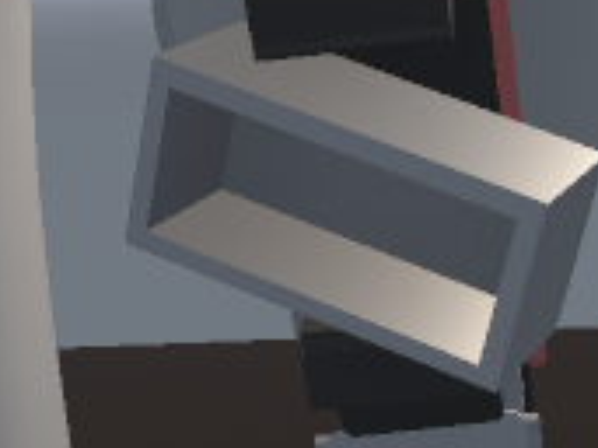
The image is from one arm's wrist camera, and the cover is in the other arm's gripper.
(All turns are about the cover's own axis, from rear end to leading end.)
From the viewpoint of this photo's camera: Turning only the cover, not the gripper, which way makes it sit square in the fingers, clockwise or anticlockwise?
anticlockwise
